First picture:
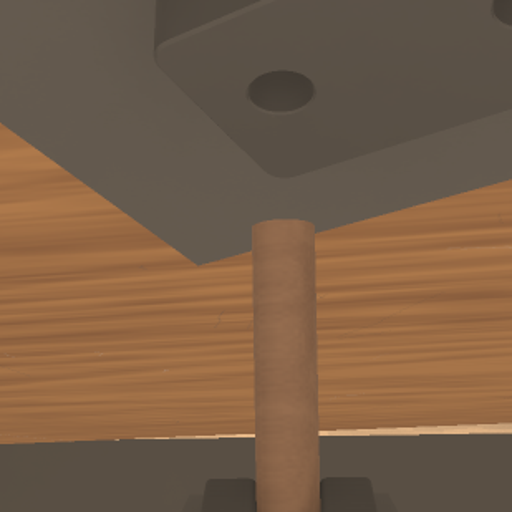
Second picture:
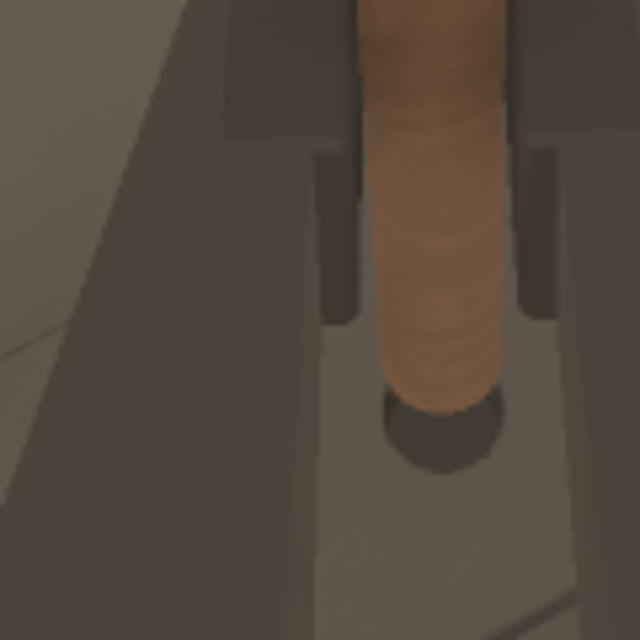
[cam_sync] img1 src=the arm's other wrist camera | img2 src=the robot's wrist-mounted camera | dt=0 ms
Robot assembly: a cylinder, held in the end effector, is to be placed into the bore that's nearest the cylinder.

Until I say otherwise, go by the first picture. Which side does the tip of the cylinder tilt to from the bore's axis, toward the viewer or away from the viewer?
Toward

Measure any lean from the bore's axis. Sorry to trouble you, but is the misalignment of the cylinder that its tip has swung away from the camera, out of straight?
No

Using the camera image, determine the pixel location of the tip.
[283, 227]

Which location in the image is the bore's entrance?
[281, 93]

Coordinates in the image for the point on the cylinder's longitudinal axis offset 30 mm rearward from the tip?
[288, 499]

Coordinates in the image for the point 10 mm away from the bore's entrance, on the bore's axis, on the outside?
[282, 167]

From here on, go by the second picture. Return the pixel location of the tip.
[441, 358]

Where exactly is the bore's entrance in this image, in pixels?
[443, 410]

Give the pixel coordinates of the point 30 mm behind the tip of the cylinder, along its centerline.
[433, 85]

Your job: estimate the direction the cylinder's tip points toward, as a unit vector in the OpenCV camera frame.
[0.00, 0.55, 0.83]

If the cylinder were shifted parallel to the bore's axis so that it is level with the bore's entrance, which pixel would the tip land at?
[443, 409]

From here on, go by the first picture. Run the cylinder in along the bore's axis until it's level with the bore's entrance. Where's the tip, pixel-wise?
[281, 93]

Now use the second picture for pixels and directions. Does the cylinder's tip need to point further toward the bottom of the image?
No

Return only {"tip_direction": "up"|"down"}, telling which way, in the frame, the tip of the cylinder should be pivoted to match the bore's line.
{"tip_direction": "up"}
